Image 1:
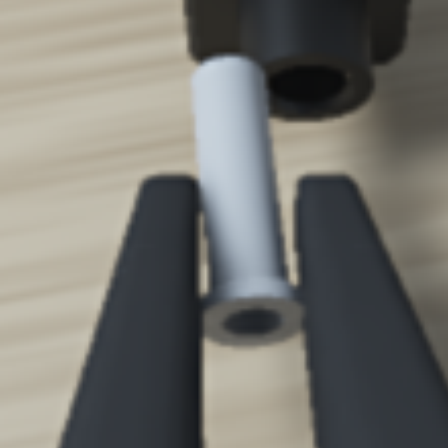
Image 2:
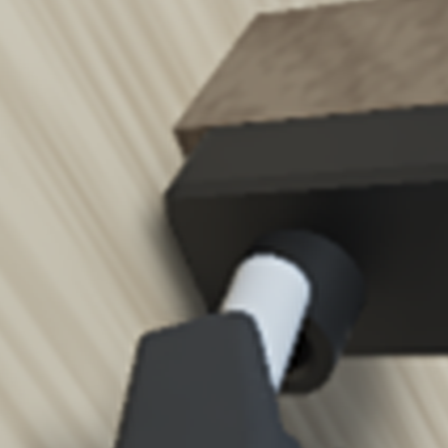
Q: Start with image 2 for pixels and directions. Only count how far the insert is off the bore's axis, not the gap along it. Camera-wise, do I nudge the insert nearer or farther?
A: farther
